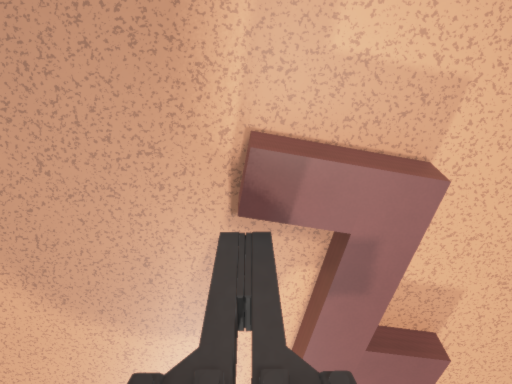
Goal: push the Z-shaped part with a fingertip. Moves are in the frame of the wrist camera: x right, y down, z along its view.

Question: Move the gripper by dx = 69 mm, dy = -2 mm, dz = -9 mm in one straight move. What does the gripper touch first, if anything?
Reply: The Z-shaped part
